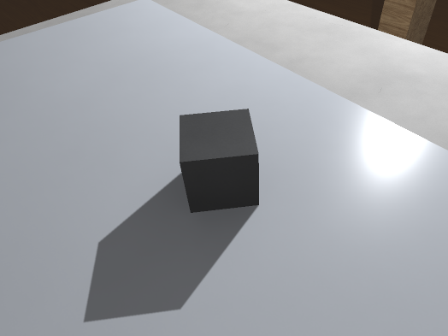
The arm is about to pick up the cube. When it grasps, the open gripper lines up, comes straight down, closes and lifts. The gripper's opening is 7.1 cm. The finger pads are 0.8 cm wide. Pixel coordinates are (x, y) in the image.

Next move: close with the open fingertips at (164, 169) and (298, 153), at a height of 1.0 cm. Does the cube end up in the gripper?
Yes.
